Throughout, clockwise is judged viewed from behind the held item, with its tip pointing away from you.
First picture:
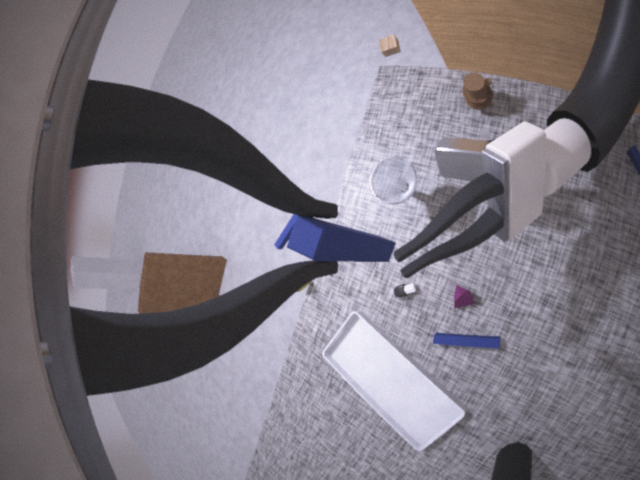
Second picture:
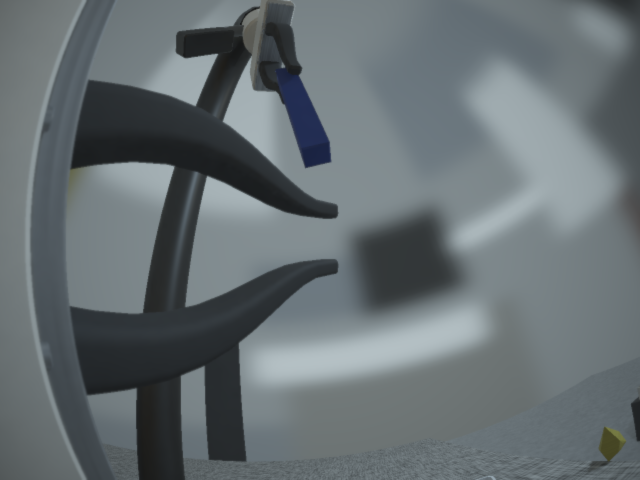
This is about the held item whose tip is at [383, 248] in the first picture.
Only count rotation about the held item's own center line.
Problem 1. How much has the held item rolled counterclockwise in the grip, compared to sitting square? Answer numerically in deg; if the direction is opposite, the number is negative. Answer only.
-20
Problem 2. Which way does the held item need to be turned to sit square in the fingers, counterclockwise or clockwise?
Counterclockwise
